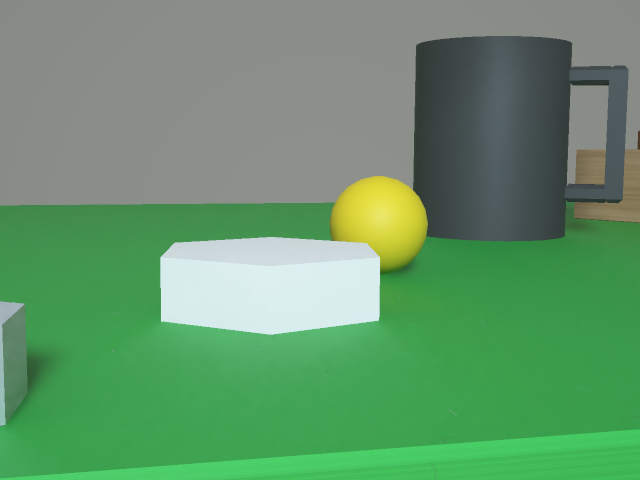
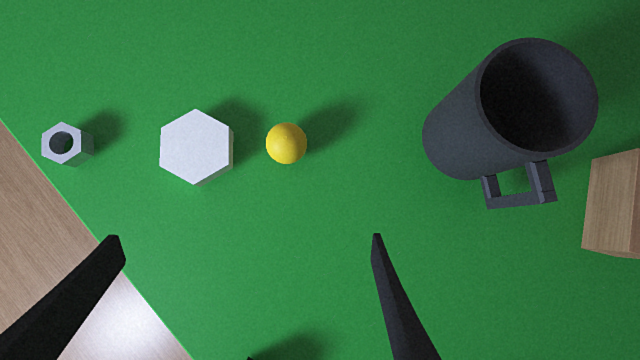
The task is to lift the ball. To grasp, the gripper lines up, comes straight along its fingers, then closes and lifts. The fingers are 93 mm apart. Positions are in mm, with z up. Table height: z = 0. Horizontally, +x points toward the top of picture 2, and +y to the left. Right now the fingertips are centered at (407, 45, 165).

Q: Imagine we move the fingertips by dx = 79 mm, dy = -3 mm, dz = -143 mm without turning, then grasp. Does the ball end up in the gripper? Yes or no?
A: Yes

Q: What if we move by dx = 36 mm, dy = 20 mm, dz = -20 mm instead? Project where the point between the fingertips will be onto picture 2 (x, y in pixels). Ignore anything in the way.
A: (215, 162)

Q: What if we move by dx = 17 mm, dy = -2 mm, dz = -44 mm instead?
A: (268, 208)

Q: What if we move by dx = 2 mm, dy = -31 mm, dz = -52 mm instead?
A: (324, 236)

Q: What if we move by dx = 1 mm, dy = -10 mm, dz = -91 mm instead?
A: (289, 236)

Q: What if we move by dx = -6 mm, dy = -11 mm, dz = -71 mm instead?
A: (289, 250)

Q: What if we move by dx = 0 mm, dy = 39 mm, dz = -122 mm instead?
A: (226, 237)

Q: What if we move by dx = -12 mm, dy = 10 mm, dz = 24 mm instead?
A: (198, 291)

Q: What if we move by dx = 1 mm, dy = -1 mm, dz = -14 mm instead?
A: (257, 242)
